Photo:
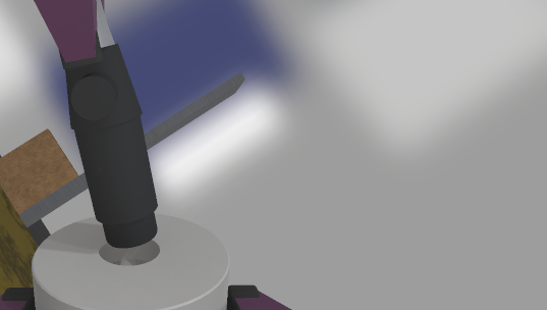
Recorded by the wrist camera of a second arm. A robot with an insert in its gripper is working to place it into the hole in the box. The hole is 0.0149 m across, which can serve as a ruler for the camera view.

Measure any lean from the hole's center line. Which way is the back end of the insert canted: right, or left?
It's canted left.
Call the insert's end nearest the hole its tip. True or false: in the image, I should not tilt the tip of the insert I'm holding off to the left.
False
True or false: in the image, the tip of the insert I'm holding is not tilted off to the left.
True
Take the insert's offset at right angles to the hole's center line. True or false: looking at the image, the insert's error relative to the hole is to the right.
True
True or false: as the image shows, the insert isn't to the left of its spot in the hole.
True
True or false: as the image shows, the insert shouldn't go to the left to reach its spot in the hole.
False
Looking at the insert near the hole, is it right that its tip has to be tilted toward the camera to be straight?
No
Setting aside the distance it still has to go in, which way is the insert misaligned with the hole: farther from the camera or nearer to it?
Farther
